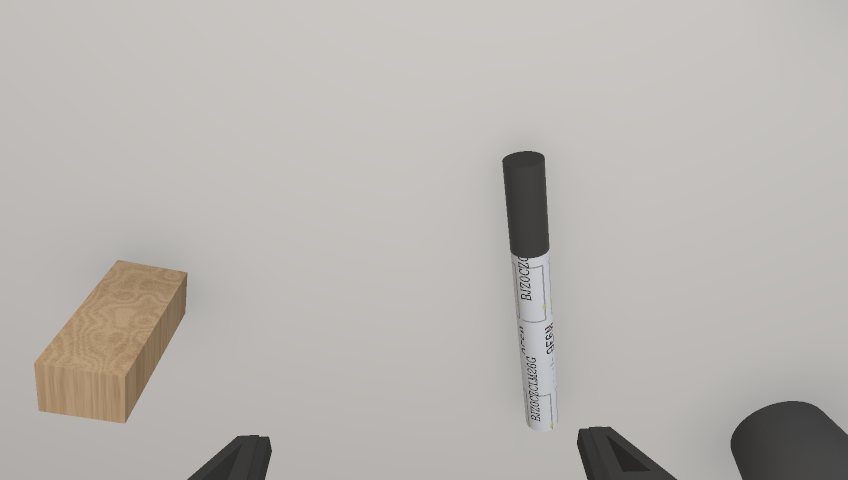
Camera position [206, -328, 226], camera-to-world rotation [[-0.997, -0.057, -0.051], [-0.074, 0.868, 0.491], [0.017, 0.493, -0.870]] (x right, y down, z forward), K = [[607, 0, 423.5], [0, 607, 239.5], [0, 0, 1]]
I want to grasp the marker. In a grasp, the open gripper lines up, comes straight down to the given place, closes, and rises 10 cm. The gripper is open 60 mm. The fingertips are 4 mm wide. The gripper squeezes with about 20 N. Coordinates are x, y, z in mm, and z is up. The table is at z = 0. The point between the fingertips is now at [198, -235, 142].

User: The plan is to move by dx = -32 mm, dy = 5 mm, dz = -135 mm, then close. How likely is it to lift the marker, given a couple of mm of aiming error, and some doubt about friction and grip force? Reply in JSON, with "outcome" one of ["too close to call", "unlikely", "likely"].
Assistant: {"outcome": "likely"}
